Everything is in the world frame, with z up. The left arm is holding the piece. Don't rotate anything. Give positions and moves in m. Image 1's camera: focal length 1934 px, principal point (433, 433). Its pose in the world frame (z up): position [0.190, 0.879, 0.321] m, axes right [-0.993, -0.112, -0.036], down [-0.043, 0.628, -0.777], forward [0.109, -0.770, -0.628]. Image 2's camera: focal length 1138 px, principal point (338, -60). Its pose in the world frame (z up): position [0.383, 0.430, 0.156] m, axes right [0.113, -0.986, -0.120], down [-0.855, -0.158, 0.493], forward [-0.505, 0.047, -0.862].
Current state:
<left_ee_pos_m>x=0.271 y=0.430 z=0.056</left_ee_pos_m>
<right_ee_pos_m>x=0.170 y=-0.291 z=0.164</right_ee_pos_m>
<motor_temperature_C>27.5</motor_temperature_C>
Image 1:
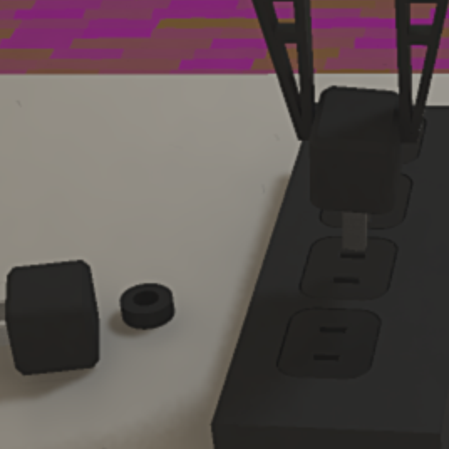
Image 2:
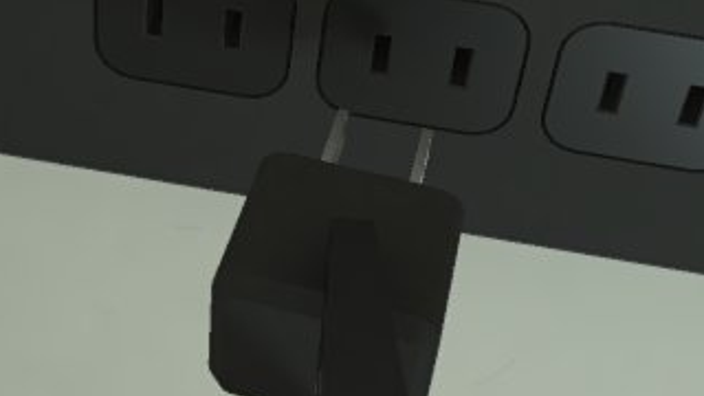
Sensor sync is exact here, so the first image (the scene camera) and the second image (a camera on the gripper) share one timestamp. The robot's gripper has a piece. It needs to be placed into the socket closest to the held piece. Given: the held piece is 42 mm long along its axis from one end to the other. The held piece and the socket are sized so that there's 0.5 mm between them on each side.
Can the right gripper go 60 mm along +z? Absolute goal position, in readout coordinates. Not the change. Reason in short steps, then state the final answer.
Now at x=0.170 y=-0.291 z=0.164
Move by x=0.000 y=0.000 z=0.060
x: 0.170 + 0.000 = 0.170
y: -0.291 + 0.000 = -0.291
z: 0.164 + 0.060 = 0.224
Answer: x=0.170 y=-0.291 z=0.224
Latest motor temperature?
27.5 C
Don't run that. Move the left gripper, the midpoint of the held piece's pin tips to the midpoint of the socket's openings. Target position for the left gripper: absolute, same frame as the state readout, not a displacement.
x=0.275 y=0.426 z=0.042
